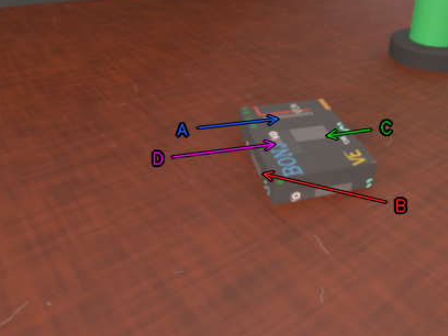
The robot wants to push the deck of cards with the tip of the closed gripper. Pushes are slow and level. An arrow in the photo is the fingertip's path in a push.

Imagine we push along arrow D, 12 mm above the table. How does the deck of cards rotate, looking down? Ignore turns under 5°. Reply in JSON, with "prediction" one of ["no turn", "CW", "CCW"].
{"prediction": "no turn"}
